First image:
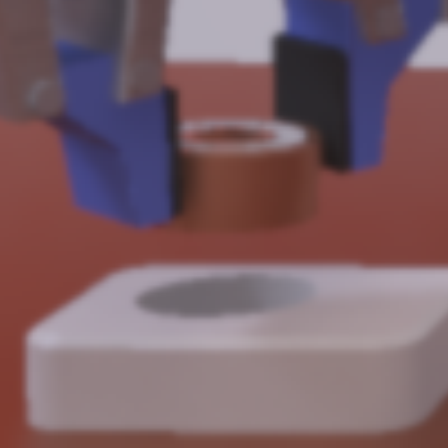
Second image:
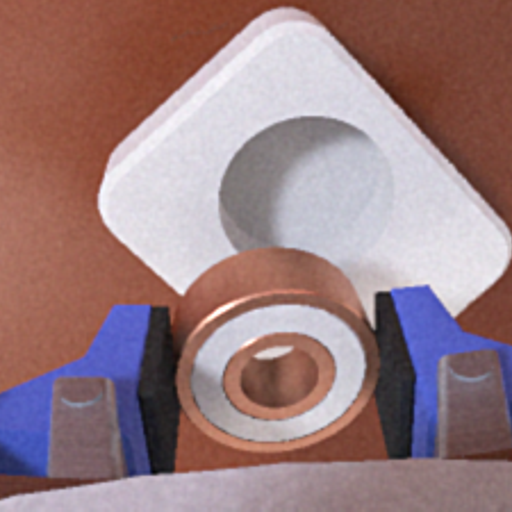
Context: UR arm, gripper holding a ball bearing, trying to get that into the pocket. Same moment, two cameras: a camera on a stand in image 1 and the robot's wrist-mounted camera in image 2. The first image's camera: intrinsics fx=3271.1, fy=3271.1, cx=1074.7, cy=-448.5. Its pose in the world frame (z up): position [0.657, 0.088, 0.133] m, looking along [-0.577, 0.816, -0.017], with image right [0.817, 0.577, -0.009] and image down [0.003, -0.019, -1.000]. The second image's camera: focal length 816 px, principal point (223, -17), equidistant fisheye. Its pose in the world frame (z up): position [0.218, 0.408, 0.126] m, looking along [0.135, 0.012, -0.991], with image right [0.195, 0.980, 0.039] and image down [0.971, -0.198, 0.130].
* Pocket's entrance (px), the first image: (227, 295)
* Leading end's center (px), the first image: (225, 213)
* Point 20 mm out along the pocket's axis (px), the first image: (225, 163)
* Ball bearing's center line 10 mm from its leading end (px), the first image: (228, 145)
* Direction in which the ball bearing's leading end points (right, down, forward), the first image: [-0.04, 1.00, 0.01]
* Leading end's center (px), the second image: (268, 329)
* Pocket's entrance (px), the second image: (307, 200)
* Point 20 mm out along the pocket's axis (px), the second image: (329, 260)
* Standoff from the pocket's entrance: 15.5 mm
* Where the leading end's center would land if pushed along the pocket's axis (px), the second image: (259, 277)
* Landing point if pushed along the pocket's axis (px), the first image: (227, 318)
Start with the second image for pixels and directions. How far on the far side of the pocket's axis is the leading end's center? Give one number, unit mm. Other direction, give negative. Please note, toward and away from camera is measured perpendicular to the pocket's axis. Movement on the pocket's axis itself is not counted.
10.8
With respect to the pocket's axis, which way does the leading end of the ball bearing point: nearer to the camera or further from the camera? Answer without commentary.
Nearer
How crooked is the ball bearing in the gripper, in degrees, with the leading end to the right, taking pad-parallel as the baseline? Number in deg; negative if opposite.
-6
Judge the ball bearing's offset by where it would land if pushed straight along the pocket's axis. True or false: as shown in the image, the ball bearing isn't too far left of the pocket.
False
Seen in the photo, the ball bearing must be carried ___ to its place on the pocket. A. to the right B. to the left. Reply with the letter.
A
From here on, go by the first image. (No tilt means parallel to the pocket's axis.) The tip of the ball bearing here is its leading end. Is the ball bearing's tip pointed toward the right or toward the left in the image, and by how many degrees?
Toward the left, 3°
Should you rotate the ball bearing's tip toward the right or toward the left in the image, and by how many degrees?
Toward the right, 3°
